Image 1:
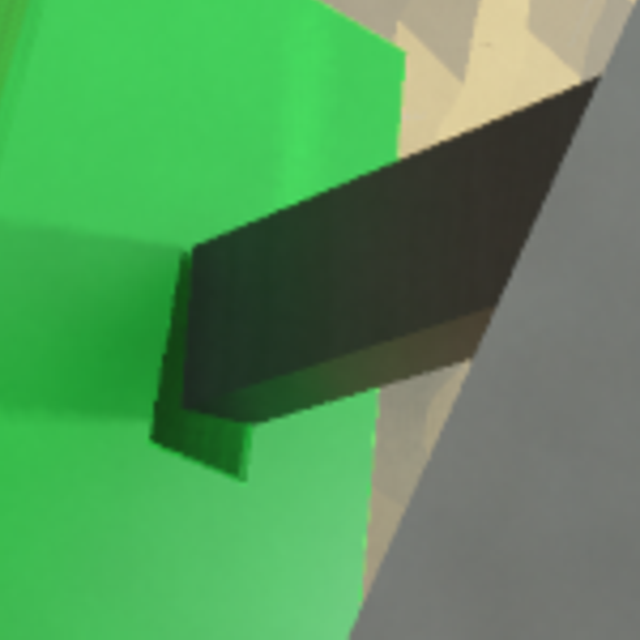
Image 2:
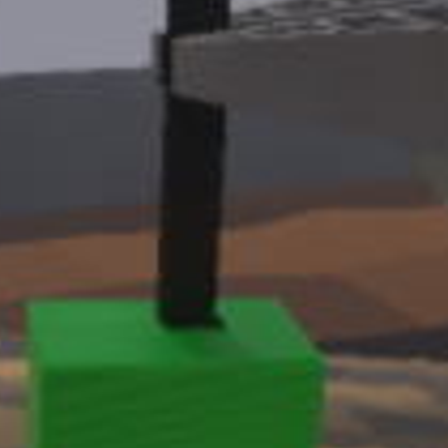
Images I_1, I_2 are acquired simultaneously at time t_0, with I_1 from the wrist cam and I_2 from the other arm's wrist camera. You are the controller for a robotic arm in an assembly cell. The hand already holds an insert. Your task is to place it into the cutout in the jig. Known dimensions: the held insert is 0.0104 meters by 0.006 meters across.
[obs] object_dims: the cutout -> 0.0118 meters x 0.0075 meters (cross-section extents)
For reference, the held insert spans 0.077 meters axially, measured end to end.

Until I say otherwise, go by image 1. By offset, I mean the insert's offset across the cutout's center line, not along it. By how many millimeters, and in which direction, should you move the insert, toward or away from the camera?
1.1 mm toward the camera
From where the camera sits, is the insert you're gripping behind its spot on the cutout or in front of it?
Behind
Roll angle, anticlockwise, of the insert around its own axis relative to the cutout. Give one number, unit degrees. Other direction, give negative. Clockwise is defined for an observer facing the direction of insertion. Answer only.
7
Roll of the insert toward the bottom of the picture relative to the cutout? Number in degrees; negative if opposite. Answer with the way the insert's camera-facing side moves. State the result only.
7
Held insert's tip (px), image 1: [219, 335]
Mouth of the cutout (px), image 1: [213, 364]
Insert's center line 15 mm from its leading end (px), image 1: [368, 281]
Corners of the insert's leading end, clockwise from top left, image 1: [190, 247], [257, 267], [250, 426], [178, 409]
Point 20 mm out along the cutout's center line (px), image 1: [421, 293]
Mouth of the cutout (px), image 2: [194, 323]
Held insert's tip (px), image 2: [184, 322]
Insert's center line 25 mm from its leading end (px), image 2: [191, 198]
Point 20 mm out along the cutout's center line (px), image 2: [199, 224]
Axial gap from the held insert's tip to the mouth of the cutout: 0.2 mm
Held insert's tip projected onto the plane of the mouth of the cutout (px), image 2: [184, 323]
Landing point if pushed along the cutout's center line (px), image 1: [218, 335]
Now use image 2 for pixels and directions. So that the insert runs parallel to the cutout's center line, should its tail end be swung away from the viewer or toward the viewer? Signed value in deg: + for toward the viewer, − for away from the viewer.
0
